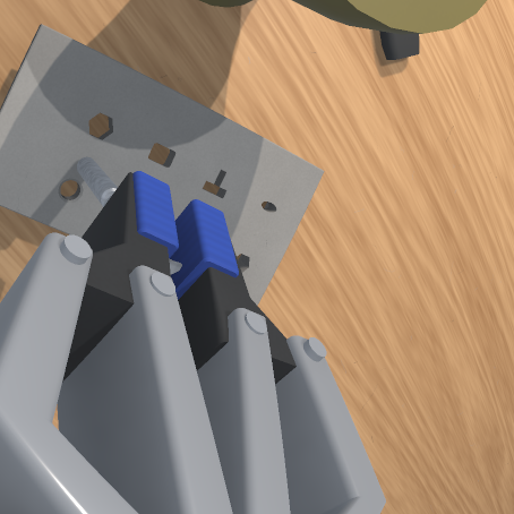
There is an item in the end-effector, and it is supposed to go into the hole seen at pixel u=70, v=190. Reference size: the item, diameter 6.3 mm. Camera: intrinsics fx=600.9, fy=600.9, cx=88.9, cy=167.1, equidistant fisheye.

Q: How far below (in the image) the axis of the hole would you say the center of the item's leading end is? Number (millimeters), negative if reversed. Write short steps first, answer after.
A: Leading end at [86, 166], hole at [70, 190]
Gap along the axis ≈ 1.8 mm
Pushed straight in, it lands at [85, 165]
Its miss has a component of 25.0 px up in the image
Scale that way ≈ 3.06 px/mm
Offset = 25.0 / 3.06 = 8.2 mm
So: -8.2
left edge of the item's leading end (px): [78, 166]
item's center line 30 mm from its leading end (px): [107, 193]
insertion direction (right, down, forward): [-0.20, -0.18, 0.96]
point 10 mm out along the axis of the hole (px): [76, 197]
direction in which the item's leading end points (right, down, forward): [-0.20, -0.25, 0.95]
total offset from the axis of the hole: 9.4 mm
